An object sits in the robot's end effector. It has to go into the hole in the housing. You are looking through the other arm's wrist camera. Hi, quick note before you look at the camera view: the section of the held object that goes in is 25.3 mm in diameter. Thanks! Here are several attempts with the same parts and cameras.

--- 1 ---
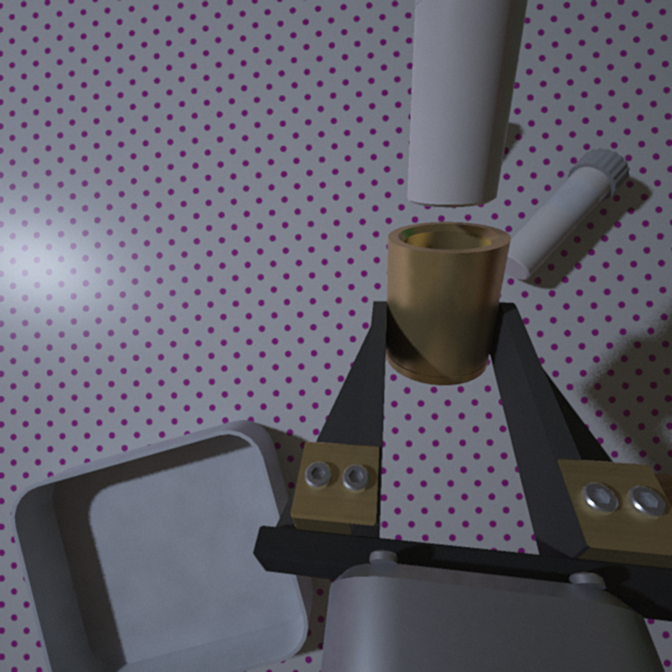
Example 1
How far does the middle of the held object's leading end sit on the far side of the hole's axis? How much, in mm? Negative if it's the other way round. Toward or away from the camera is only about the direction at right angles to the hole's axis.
0.0
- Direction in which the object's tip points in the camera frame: [0.06, 0.86, 0.50]

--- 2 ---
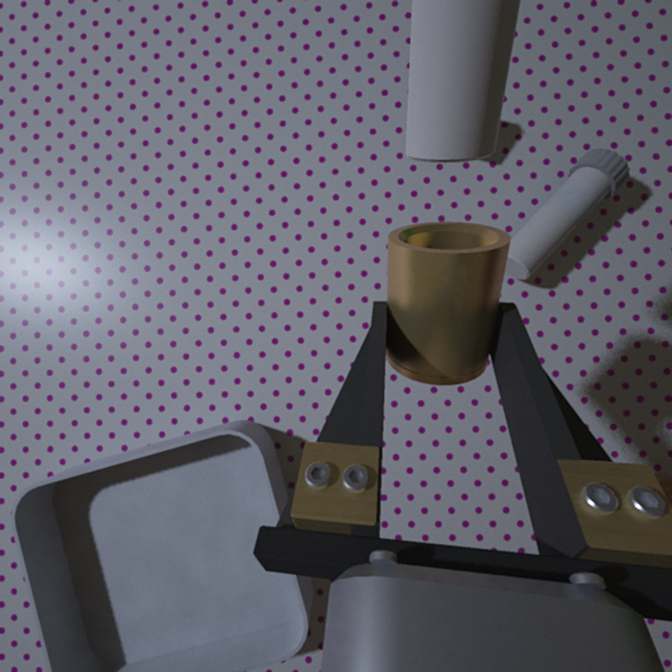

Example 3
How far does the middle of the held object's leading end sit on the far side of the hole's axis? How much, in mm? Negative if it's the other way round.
+6.5
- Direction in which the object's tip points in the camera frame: [0.06, 0.82, 0.57]

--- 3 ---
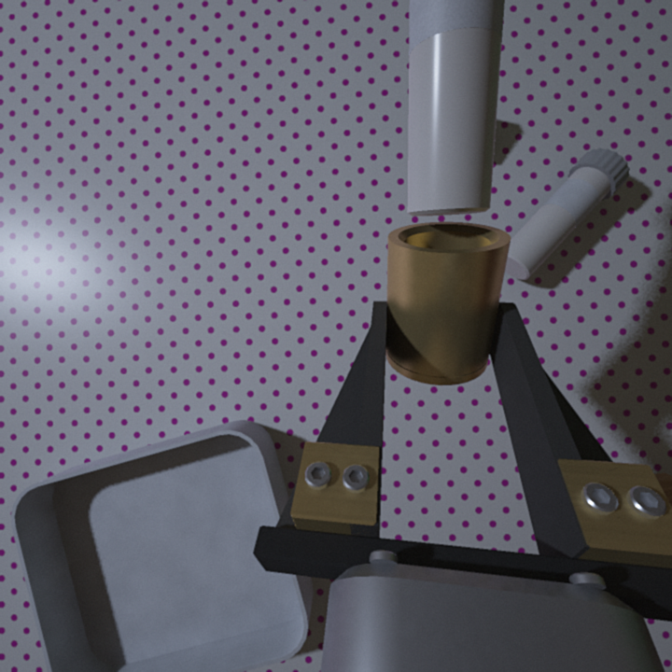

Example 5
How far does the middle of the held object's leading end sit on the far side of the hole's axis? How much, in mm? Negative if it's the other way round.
+7.3
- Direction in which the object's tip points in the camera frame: [0.04, 0.96, 0.27]

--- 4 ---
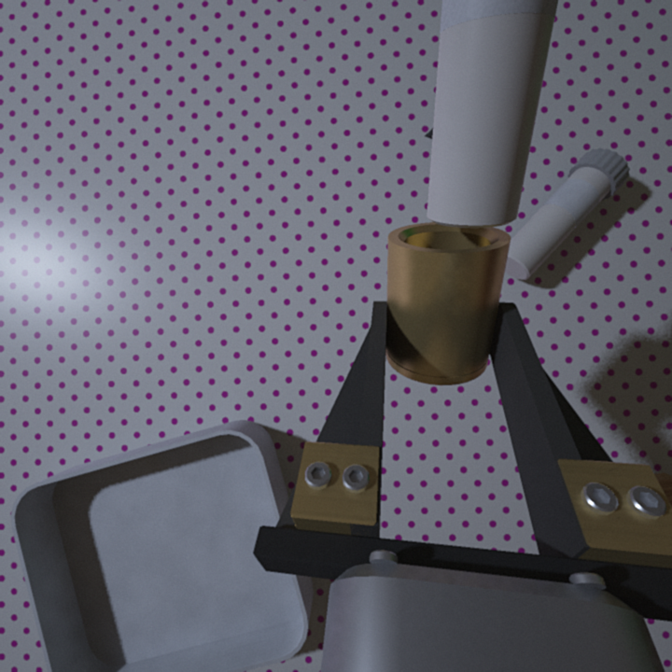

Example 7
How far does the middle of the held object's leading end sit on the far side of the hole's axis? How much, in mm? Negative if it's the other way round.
0.0
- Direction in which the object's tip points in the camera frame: [0.05, 0.87, 0.48]

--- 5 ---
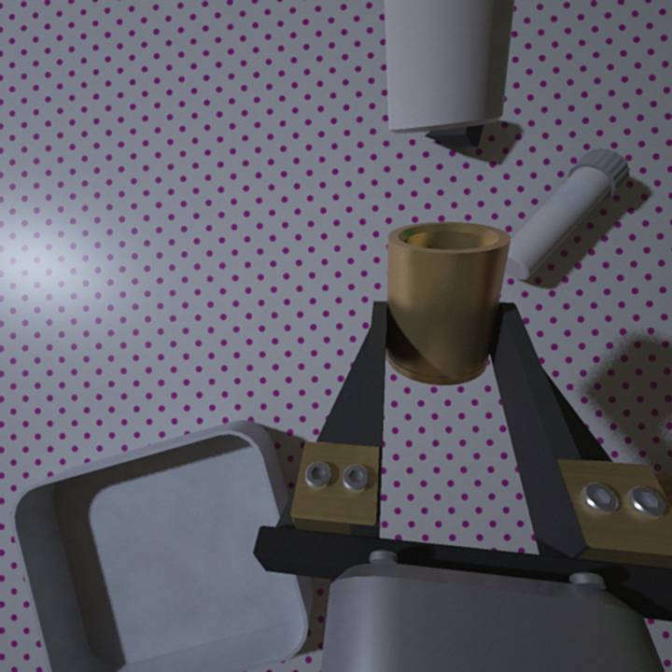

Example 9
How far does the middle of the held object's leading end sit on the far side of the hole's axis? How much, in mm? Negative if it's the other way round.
-16.8
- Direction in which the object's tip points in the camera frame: [0.11, 0.86, 0.50]

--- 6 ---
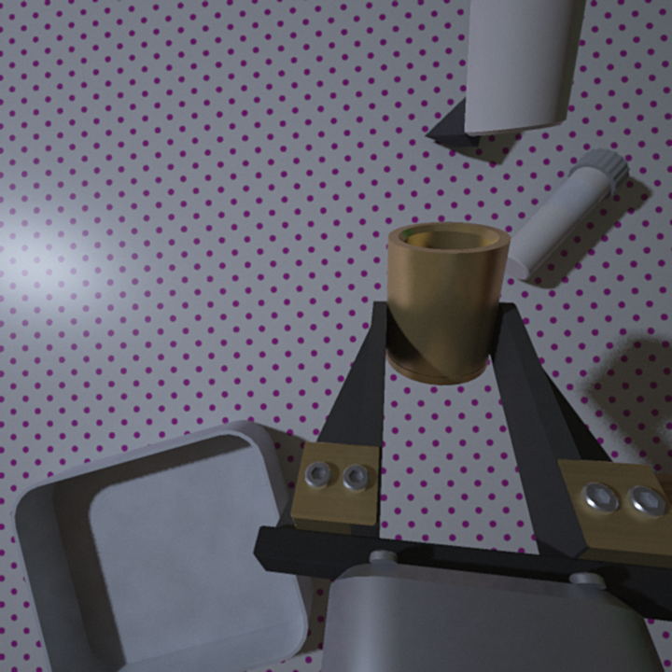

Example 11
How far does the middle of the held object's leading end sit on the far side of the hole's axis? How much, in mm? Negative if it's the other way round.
+7.6
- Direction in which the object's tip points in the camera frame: [0.12, 0.86, 0.50]

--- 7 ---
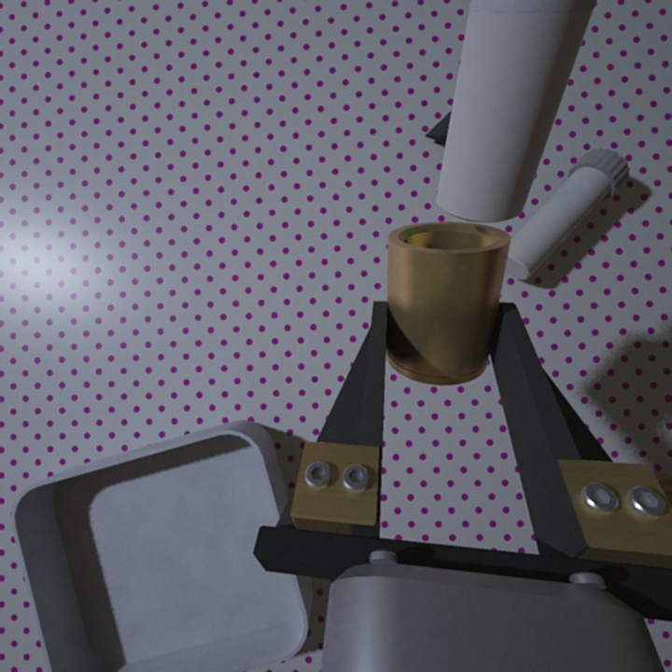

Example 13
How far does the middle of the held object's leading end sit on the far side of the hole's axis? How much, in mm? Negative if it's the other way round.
+5.0
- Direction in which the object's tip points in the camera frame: [0.02, 0.73, 0.69]
